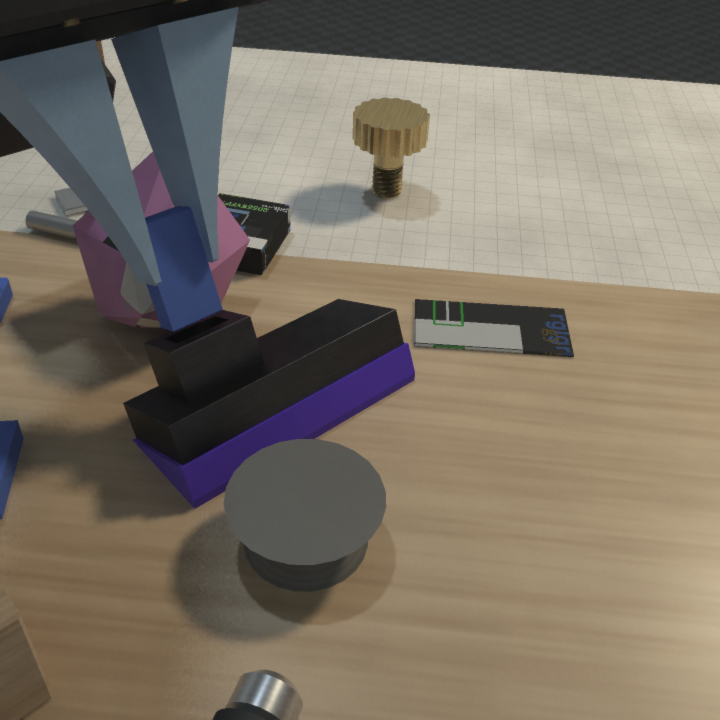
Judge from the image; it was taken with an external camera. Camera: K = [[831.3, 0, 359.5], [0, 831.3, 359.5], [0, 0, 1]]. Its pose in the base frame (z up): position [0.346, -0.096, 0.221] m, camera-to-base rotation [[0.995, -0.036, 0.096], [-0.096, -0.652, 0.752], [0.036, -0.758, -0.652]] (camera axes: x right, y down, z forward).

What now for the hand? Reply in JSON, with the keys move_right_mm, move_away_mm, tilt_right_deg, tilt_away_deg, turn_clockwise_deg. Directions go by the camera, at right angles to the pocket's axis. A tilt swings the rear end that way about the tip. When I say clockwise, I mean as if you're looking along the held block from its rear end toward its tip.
{"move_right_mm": 0.2, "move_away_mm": 0.1, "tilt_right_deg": 0, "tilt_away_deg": 0, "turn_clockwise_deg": 0}
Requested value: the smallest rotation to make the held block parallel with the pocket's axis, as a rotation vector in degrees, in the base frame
[0, 0, 0]
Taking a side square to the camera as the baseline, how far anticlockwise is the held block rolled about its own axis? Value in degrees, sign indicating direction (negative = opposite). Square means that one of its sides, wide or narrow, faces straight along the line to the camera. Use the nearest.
23
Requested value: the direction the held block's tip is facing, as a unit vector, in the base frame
[0.23, -0.33, -0.92]
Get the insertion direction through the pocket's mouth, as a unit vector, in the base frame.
[0.23, -0.32, -0.92]
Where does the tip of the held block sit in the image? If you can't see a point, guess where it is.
[192, 319]
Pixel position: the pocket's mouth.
[196, 329]
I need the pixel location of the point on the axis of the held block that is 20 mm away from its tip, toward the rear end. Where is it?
[174, 265]
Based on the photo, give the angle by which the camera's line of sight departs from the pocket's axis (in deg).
73
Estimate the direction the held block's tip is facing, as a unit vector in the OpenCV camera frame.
[0.23, 0.90, 0.37]
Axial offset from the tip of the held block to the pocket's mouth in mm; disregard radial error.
4 mm
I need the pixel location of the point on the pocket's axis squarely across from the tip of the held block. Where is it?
[193, 319]
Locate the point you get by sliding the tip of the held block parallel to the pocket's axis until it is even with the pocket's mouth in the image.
[196, 329]
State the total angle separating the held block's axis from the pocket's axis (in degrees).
0
